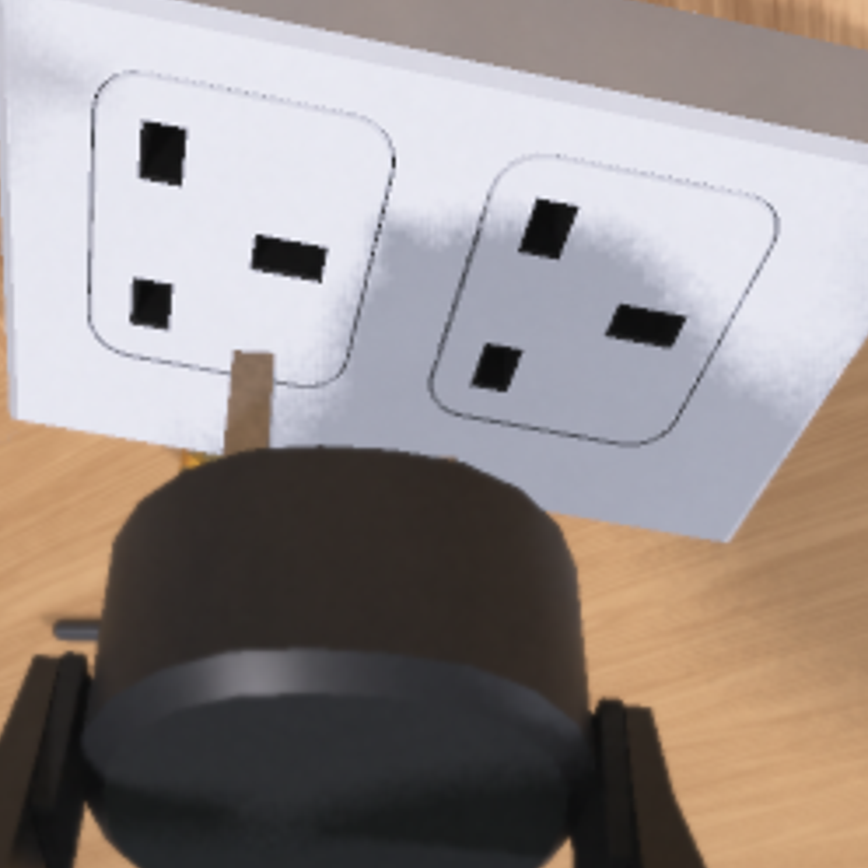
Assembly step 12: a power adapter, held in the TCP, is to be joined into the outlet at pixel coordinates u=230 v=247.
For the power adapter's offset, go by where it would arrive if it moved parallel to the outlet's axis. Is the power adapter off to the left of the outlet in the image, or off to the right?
It's off to the right.

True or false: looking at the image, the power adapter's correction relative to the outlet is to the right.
False

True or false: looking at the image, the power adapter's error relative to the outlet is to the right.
True

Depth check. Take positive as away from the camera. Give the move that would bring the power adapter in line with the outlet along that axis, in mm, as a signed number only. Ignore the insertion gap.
+8.1

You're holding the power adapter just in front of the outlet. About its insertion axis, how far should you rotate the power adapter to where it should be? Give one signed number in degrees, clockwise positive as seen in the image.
+7°

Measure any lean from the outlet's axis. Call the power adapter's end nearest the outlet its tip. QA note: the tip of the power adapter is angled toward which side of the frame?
Left

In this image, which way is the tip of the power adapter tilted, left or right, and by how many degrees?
Left, 2 degrees

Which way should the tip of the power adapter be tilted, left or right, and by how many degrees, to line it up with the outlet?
Right, 2 degrees
